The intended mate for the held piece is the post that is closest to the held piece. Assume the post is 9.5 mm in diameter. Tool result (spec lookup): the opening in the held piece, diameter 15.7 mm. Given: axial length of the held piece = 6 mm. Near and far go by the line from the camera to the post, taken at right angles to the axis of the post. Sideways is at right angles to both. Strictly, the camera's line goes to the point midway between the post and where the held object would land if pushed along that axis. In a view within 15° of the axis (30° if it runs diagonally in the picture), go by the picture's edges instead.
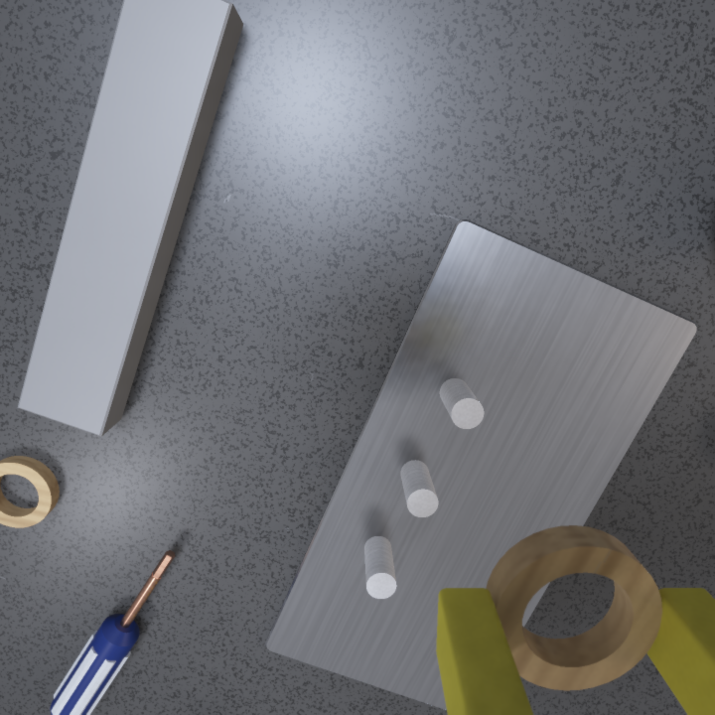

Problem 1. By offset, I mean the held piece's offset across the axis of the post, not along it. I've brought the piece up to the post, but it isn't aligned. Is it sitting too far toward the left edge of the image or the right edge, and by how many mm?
The left edge, 2 mm
